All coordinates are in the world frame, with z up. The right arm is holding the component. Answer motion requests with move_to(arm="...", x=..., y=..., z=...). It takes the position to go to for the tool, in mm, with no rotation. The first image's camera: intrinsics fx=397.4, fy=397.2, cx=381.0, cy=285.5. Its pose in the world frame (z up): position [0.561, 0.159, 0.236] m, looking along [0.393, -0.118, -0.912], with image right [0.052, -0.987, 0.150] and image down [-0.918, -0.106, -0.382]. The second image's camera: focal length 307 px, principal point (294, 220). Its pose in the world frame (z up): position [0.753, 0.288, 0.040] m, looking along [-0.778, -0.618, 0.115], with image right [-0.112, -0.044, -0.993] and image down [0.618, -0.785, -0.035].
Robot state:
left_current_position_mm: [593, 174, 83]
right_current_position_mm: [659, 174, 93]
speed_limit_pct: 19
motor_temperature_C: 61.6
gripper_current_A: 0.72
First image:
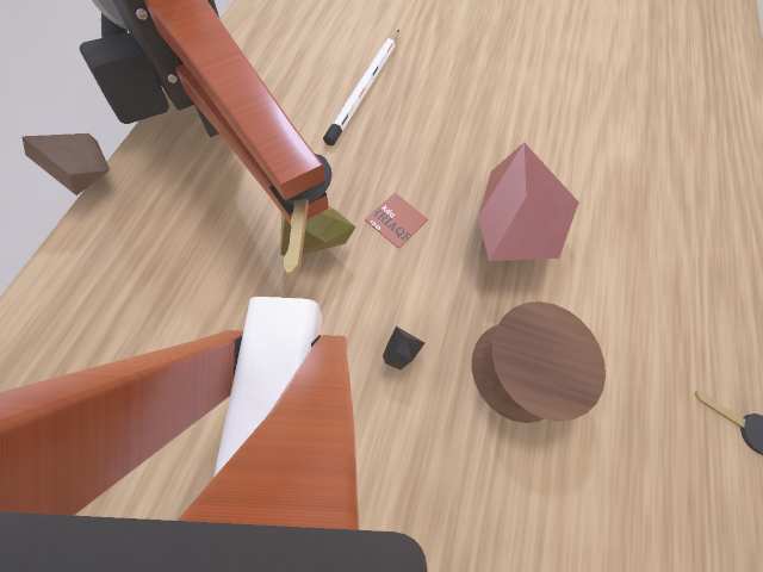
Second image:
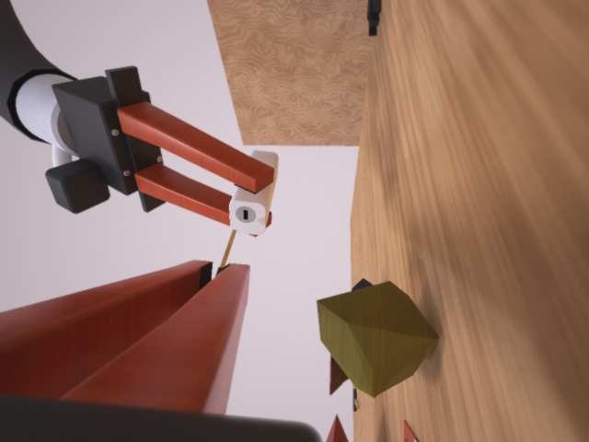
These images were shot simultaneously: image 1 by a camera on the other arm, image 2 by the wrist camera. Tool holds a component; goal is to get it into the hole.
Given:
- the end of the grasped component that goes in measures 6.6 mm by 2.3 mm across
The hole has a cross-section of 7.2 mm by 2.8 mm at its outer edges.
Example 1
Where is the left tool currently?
[593, 174, 83]
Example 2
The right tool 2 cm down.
move_to(arm="right", x=659, y=174, z=73)
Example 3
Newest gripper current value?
0.72 A
